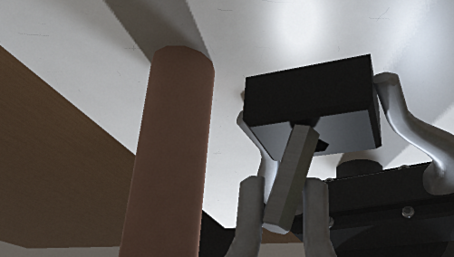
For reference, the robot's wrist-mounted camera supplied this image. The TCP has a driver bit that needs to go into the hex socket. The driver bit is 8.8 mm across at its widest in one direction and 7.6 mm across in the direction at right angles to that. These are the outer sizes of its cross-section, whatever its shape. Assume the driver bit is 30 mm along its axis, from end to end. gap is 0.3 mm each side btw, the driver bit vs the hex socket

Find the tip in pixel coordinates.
x=305, y=131
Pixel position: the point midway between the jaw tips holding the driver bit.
x=284, y=179
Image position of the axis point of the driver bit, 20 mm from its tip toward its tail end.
x=285, y=193
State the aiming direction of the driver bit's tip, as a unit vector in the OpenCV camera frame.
[0.29, -0.90, 0.33]
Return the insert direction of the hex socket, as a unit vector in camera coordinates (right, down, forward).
[0.03, -0.93, 0.36]
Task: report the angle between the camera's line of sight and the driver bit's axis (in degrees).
60
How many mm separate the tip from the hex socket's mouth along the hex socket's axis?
1.1 mm
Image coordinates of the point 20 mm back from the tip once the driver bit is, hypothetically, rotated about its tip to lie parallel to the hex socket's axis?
x=305, y=195
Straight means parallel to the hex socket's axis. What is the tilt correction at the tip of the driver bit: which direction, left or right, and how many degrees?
Left, 15°
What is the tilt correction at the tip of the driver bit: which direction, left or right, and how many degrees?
Left, 15°
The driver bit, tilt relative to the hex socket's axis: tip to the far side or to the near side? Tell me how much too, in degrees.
0°
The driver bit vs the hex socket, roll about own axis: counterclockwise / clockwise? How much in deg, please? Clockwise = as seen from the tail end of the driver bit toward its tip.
2° clockwise
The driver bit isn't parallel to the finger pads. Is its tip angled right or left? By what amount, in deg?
15° right
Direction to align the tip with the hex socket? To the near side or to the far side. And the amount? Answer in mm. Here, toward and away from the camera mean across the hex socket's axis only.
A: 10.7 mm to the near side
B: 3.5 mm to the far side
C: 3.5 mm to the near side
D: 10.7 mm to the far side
D
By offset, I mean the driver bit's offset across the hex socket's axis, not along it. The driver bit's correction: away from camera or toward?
Away from the camera.
